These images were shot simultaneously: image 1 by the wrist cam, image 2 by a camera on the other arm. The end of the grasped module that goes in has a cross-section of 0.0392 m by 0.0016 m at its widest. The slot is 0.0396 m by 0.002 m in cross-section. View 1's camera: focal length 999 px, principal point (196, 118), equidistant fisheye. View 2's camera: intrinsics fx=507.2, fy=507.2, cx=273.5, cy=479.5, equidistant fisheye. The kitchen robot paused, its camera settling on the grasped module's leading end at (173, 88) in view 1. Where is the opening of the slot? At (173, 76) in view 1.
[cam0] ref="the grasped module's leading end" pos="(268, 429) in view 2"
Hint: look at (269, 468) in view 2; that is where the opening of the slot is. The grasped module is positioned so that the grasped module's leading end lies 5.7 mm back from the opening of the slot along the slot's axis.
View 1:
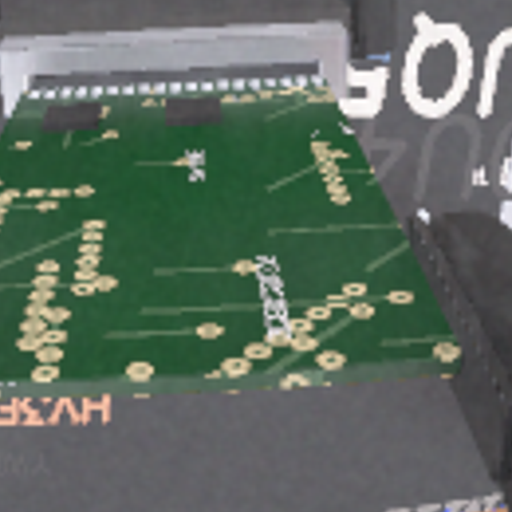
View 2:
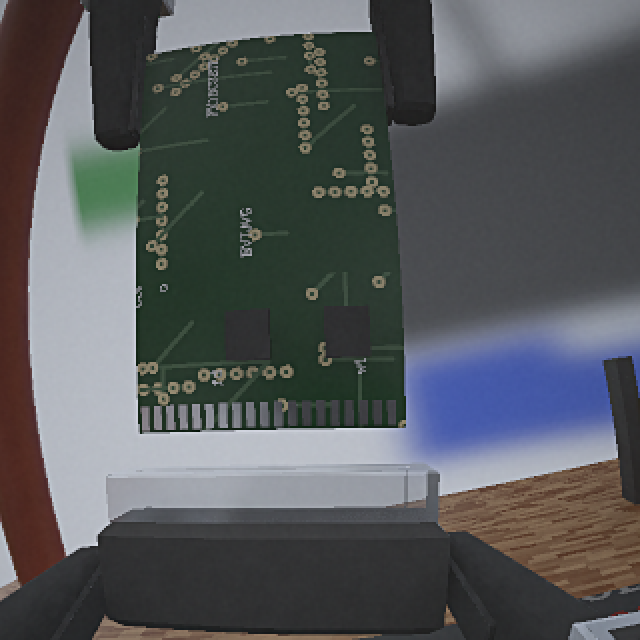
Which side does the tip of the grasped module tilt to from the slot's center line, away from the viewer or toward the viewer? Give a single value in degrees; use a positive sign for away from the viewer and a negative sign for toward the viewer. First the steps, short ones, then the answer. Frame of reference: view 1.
Tip at (173, 88)
50 mm back along its center line: (172, 265)
If it were straight, that would be at (172, 265)
The difference has a component of 0.0 px toward the viewer
At about 10.87 px/mm, that's 0.0 / 10.87 = 0.0 mm
Its back end leans asin(0.0 / 50) = 0° that way
Final answer: 0

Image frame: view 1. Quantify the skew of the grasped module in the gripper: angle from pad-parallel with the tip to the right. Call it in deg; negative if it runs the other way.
0
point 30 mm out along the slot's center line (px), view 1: (172, 155)
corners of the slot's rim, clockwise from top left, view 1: (26, 77), (319, 62), (320, 77), (28, 91)
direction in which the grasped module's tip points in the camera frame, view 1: [-0.02, -0.32, 0.95]
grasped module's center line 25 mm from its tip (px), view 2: (263, 260)
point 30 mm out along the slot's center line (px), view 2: (263, 264)
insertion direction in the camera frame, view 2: [0.03, 0.99, 0.14]
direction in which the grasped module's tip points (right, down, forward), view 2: [0.03, 0.99, 0.14]
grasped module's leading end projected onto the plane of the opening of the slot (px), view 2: (269, 468)
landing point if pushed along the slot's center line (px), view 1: (173, 76)
